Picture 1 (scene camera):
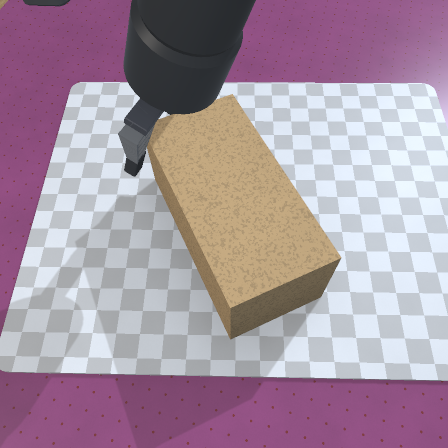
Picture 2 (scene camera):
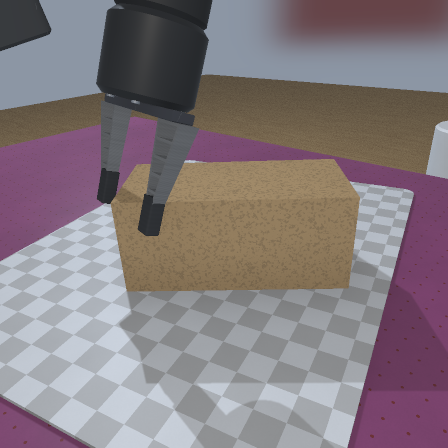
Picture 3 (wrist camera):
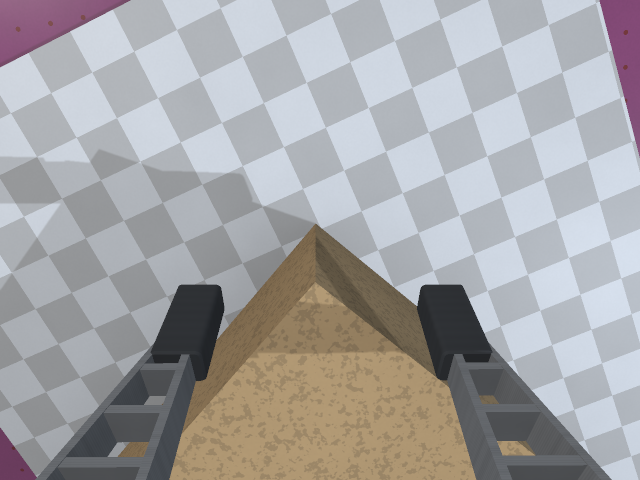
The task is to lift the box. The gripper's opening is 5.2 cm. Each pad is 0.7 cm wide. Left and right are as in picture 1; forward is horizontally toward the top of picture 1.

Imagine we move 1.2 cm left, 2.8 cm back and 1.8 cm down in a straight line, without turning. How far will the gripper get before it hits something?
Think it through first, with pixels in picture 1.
Path of the gripper's tip: (154, 138) to (139, 182)
Height above the table: 5.7 cm to 3.9 cm
After 0.6 cm, a finger hits the box at (178, 112).
Answer: About 0.6 cm
